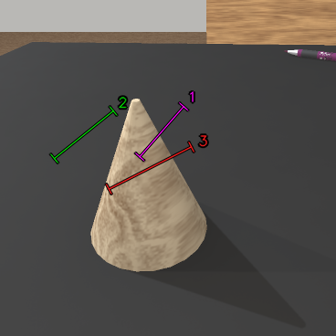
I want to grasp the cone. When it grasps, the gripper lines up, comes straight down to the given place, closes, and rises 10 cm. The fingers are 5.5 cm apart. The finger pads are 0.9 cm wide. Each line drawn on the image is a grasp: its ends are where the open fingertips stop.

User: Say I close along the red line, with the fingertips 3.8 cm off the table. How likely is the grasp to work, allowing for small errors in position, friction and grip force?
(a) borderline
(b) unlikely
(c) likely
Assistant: c
